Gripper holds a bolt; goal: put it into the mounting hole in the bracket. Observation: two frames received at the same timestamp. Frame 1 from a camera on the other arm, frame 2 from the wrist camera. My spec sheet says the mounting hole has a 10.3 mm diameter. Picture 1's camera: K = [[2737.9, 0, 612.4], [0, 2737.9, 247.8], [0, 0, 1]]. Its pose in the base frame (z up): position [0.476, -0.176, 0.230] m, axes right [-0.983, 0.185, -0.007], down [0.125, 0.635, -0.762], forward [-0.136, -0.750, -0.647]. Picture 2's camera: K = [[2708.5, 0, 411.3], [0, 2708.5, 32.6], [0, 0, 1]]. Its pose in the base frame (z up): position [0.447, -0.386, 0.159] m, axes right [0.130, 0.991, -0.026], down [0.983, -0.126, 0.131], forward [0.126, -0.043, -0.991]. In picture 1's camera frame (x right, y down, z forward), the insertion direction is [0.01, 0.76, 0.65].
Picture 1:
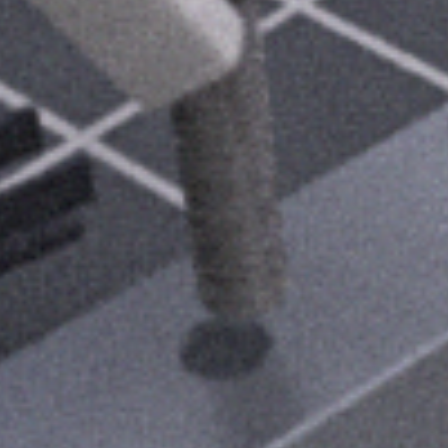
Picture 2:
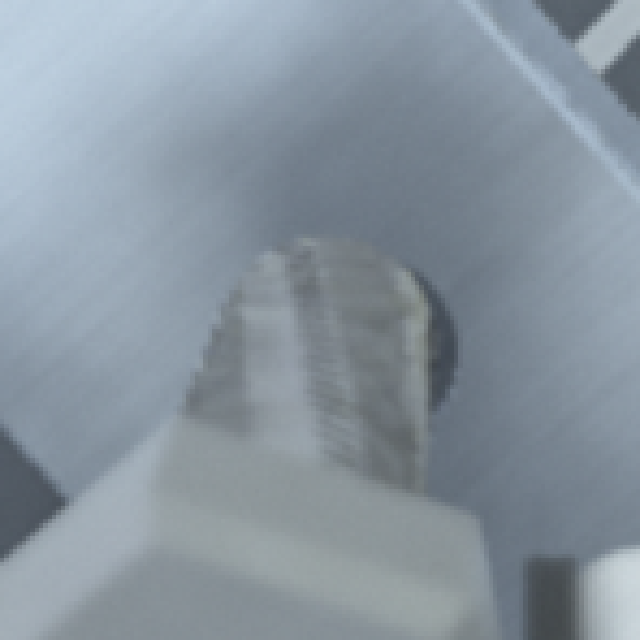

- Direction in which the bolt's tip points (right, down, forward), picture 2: [0.03, -0.13, 0.99]
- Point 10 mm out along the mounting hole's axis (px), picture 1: [215, 276]
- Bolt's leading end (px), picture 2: [328, 339]
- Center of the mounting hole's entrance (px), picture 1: [224, 347]

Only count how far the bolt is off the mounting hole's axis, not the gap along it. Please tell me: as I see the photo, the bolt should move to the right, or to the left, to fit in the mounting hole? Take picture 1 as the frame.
To the left

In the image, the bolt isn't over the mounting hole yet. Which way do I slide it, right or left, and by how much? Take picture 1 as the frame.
Left, 2.7 mm
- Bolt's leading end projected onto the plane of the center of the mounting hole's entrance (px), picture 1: [249, 341]
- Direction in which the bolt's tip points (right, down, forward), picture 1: [0.01, 0.76, 0.65]

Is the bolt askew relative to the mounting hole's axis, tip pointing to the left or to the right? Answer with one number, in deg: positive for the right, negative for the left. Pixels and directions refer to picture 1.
0
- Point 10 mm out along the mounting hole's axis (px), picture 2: [341, 411]

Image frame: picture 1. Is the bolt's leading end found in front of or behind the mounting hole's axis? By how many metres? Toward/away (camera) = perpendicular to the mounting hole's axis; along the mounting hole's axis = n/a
Behind, 0.0004 m

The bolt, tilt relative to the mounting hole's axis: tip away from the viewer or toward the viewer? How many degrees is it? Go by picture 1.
0°
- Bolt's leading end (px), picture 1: [242, 290]
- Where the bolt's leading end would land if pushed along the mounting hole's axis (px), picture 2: [336, 302]
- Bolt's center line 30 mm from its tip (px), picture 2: [277, 553]
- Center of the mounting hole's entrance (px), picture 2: [352, 355]
